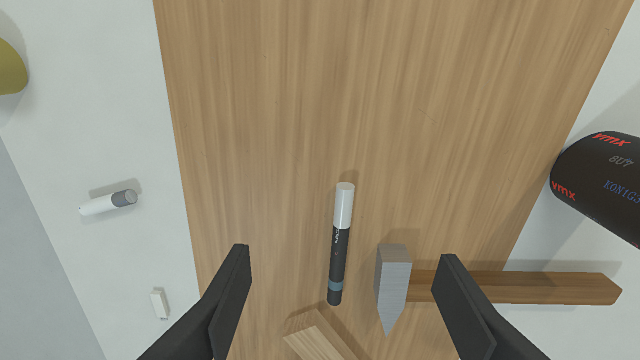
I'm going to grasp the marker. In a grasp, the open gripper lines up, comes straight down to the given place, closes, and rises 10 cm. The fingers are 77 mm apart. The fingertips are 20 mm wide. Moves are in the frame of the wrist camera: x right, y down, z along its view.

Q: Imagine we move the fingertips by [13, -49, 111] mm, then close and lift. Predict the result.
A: The fingers miss it, and close on air.
